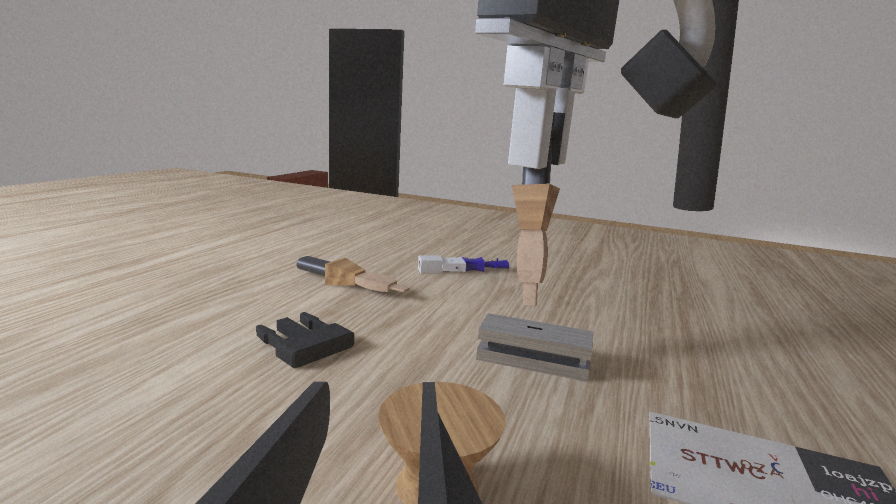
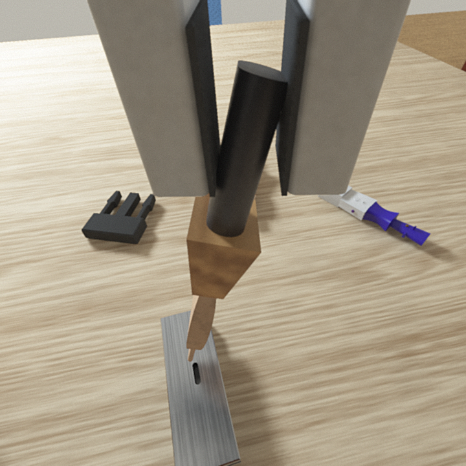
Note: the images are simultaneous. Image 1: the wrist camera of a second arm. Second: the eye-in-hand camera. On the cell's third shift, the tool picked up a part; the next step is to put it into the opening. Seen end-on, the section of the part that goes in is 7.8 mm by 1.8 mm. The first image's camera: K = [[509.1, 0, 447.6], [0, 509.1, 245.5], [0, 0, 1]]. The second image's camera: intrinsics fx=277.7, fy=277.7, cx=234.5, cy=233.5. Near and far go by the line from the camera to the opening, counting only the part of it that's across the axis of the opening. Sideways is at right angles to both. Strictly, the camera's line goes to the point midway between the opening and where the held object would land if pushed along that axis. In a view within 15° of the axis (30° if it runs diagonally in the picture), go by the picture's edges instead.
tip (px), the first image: (529, 305)
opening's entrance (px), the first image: (534, 328)
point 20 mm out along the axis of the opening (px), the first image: (539, 292)
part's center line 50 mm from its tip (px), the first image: (534, 209)
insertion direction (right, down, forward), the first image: [-0.06, 0.96, 0.27]
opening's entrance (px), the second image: (196, 373)
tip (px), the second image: (191, 351)
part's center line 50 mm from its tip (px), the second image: (216, 253)
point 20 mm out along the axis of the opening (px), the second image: (188, 355)
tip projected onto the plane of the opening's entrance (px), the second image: (195, 362)
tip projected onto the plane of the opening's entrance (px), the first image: (527, 326)

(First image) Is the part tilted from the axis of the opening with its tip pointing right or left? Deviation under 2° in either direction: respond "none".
right

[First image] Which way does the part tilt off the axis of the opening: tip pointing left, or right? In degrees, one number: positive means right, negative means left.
4

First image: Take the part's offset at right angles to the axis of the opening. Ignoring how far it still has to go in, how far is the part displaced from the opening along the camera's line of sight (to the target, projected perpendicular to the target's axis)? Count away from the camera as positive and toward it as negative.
+1 mm

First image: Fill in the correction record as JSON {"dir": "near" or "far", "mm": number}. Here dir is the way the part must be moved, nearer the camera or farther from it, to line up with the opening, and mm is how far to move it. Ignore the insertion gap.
{"dir": "near", "mm": 1}

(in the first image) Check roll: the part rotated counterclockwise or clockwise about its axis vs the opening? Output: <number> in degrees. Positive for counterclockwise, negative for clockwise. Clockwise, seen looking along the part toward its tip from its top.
-16

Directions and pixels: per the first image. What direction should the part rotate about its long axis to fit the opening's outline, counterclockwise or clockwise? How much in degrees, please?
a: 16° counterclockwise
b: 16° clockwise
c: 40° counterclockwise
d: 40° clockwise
a

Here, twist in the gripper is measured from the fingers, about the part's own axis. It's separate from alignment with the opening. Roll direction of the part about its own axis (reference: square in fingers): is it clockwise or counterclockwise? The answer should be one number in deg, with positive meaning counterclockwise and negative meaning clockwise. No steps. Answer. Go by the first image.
2

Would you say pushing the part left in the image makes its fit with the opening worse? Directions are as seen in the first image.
Yes

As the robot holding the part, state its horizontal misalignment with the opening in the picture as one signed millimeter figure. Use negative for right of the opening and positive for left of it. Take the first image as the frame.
+4 mm

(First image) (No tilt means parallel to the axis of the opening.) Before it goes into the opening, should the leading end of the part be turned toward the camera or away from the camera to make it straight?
away

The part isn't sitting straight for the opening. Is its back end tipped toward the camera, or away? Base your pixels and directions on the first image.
Away
